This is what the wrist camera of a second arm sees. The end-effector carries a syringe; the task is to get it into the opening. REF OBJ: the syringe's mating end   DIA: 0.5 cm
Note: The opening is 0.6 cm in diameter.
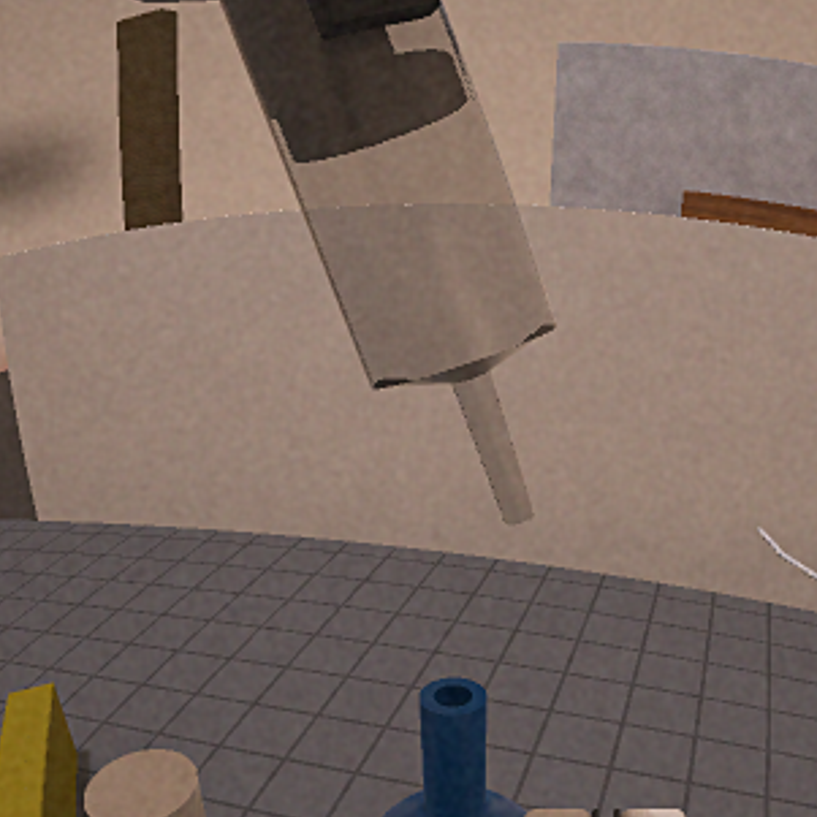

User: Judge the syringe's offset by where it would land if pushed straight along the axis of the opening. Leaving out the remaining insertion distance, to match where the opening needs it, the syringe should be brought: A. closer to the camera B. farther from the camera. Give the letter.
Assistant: B
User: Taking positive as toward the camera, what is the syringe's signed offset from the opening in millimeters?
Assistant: +3.2 mm
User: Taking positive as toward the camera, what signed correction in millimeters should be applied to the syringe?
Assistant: -3.2 mm
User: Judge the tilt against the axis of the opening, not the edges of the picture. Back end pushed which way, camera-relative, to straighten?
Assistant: Toward the camera.
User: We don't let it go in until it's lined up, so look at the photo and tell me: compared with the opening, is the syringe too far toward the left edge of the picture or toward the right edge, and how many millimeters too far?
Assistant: Toward the right edge, 8.9 mm
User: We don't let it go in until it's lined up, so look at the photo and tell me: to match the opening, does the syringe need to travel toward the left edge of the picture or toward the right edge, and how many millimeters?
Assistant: Toward the left edge, 8.9 mm
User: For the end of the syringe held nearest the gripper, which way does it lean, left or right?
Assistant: left
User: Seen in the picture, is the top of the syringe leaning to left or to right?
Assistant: left
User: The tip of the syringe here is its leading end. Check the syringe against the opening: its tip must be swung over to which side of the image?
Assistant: Left
